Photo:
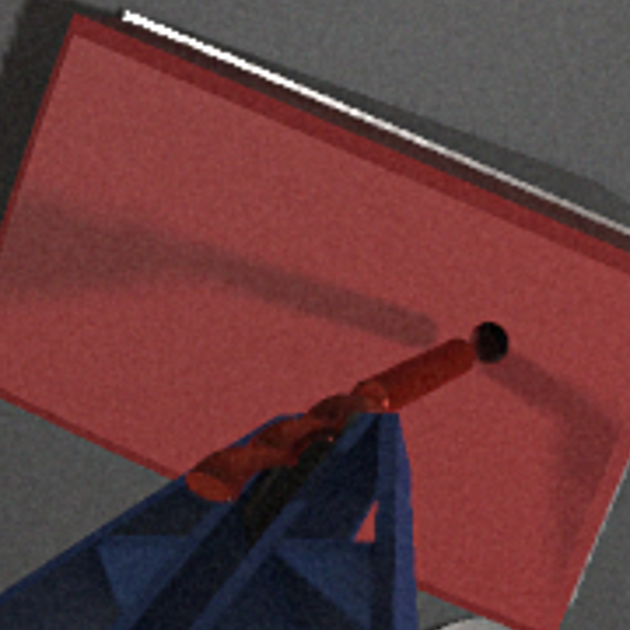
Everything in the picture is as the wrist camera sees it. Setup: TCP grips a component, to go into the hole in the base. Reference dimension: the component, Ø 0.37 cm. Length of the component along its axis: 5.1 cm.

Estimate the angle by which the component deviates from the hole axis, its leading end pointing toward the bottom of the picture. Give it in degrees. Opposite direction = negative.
0

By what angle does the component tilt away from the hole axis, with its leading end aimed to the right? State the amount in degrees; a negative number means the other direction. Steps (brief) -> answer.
Leading end at [459, 355]
50 mm back along its center line: [211, 484]
If it were straight, that would be at [316, 483]
The difference has a component of 108.0 px to the left
At about 13.86 px/mm, that's 108.0 / 13.86 = 7.8 mm
Its back end leans asin(7.8 / 50) = 9° that way, so its leading end points to the right
=> 9

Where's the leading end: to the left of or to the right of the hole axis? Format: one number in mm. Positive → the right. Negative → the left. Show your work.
Leading end at [459, 355], hole at [488, 342]
Gap along the axis ≈ 4.5 mm
Pushed straight in, it lands at [467, 348]
Its miss has a component of 21.1 px to the left
Scale that way ≈ 9.62 px/mm
Offset = 21.1 / 9.62 = 2.2 mm
=> -2.2

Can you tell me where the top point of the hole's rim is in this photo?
[487, 322]

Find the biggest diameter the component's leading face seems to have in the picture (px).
37

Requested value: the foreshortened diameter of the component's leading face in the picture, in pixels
34

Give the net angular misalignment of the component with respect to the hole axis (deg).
9
